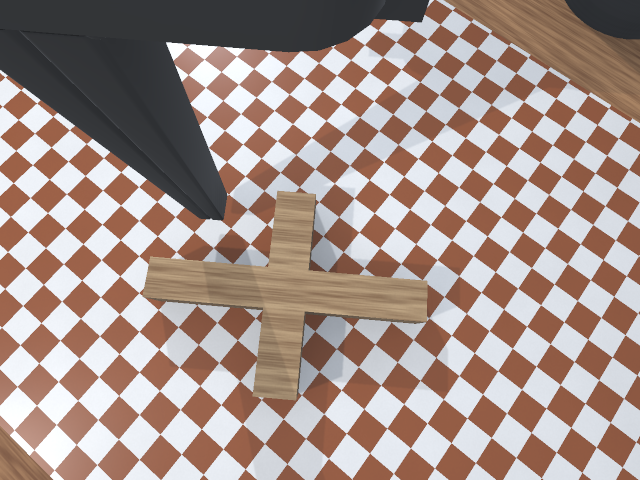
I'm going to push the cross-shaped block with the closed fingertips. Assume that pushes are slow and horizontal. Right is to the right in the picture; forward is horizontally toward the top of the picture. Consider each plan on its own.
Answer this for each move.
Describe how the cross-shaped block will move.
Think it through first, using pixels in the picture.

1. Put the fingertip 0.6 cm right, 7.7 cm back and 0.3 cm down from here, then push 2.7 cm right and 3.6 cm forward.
Center of mass: (287, 291)
Path: (218, 383) to (284, 296)
The line of the push goes through the center of mass.
That leaves almost no lever to turn it.
Answer: It slides along with almost no turn.

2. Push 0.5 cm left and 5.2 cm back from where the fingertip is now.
Center of mass: (287, 291)
Path: (214, 207) to (195, 322)
Looking along the push, its line passes 3.8 cm right of the center of mass.
Pushing on the right turns it counterclockwise.
Answer: It slides, and turns counterclockwise by about 30° (seen from above).

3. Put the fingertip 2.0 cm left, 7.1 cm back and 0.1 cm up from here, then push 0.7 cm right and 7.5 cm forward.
Center of mass: (287, 291)
Path: (154, 367) to (185, 197)
Looking along the push, its line passes 5.2 cm left of the center of mass.
Pushing on the left turns it clockwise.
Answer: It slides, and turns clockwise by about 40° (seen from above).
